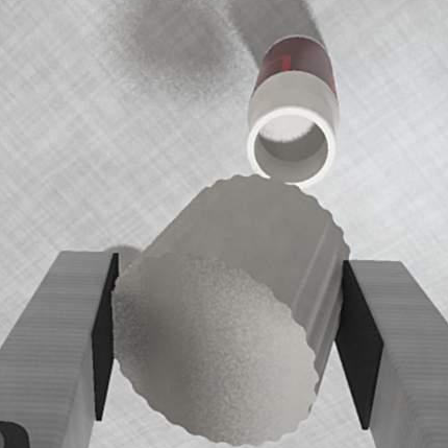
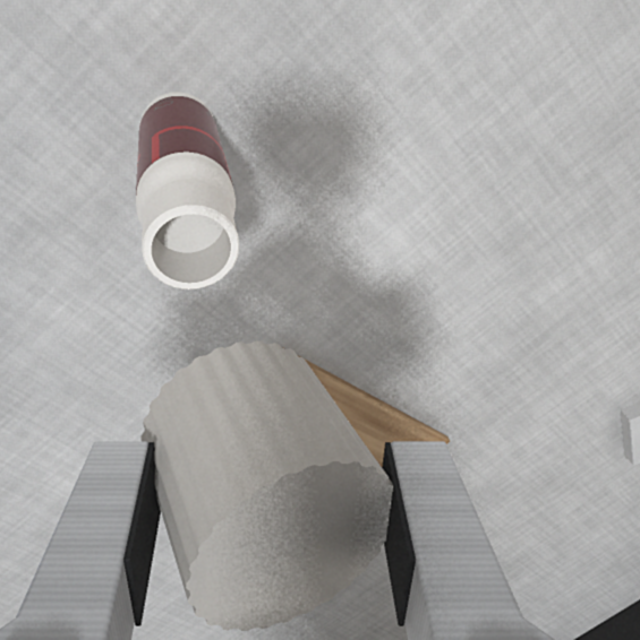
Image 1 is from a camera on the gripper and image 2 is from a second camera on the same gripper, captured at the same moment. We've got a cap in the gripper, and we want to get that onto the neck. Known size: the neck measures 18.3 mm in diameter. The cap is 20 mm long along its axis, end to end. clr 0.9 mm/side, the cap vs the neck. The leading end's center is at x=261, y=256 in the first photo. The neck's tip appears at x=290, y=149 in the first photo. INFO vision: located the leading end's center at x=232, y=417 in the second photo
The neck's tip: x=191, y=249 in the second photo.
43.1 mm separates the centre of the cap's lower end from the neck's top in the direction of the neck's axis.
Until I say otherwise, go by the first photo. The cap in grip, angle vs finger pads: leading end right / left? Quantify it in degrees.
right, 22°
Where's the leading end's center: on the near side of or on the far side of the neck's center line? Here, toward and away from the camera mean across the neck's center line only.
near side
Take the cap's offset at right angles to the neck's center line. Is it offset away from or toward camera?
Toward
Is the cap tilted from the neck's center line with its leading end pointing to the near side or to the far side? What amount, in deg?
near side, 1°
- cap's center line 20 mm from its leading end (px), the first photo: x=205, y=351
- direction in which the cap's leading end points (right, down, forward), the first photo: [0.40, -0.34, 0.85]
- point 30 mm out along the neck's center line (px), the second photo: x=202, y=350
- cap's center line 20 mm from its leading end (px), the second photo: x=296, y=546
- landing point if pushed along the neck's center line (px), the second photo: x=207, y=253
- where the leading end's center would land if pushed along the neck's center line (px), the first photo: x=276, y=143
